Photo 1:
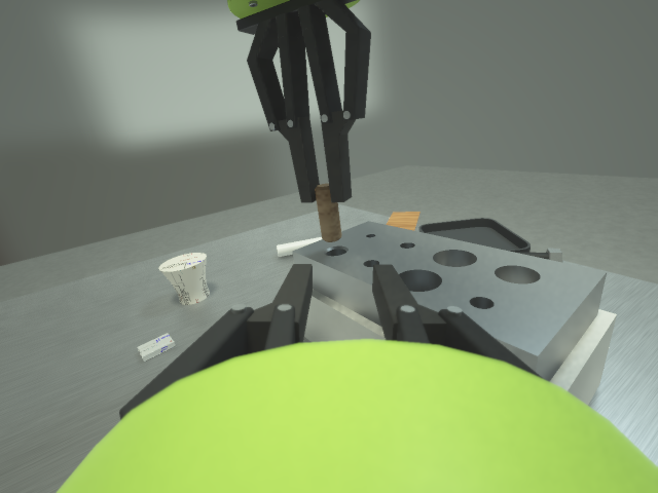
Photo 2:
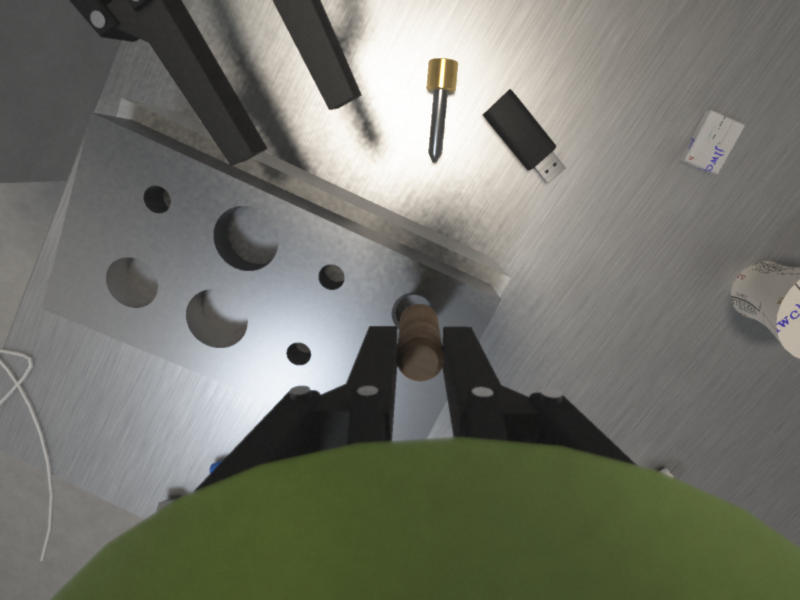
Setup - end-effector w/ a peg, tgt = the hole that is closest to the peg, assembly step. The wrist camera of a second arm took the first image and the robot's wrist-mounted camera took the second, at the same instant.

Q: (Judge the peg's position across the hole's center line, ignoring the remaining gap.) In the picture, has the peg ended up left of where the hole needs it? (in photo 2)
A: No
